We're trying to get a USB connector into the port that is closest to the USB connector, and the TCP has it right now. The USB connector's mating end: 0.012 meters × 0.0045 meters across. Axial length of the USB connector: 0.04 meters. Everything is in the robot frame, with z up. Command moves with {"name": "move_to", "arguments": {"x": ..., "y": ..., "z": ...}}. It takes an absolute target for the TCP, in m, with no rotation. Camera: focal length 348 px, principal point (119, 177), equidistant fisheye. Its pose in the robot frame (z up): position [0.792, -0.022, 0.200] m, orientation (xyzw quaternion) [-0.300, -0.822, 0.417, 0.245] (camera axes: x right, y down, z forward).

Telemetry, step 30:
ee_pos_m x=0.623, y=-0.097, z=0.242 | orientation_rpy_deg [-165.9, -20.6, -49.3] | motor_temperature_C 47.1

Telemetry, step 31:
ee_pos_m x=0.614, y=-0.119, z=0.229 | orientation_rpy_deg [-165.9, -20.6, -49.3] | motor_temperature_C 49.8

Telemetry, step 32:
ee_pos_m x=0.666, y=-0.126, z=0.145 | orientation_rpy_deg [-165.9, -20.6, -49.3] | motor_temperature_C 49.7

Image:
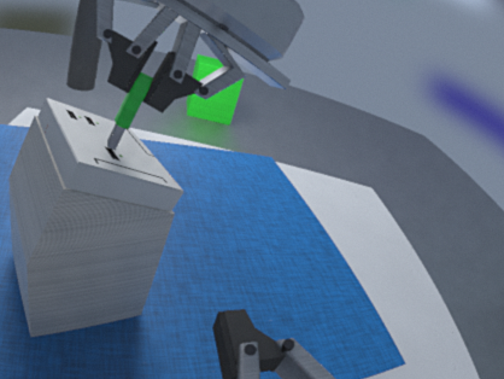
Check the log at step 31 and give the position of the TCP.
x=0.614, y=-0.119, z=0.229
